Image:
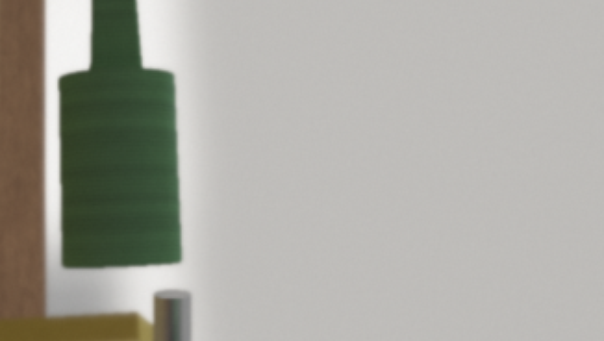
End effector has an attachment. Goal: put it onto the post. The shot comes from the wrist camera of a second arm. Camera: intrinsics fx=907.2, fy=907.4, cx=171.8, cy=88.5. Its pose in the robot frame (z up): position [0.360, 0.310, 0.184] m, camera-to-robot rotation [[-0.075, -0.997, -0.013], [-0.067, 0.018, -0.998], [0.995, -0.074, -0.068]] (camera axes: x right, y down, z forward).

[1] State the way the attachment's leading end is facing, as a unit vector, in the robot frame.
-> [-0.99, 0.17, -0.02]
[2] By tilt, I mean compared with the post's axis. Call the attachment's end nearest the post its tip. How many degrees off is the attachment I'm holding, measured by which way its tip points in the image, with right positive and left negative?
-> 2°
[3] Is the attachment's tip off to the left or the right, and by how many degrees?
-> The right, 2°
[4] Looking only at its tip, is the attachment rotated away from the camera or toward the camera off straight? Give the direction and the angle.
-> Toward the camera, 10°
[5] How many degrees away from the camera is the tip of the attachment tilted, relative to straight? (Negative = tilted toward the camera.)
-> -10°
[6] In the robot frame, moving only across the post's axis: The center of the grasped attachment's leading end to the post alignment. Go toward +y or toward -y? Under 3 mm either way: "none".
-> none
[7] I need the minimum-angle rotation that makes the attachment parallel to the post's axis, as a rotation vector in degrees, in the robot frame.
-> [-1, -3, 10]
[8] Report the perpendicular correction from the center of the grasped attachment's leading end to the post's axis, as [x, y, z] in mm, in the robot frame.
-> [-0.5, -0.1, 6.5]
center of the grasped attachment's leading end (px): [122, 265]
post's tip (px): [172, 293]
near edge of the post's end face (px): [172, 298]
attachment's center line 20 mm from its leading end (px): [117, 113]
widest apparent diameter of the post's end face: 39 px
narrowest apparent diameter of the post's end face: 10 px
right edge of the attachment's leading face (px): [182, 262]
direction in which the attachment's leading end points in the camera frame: [0.04, 0.99, -0.15]
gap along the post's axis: 3.6 mm
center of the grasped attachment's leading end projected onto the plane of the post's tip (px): [122, 293]
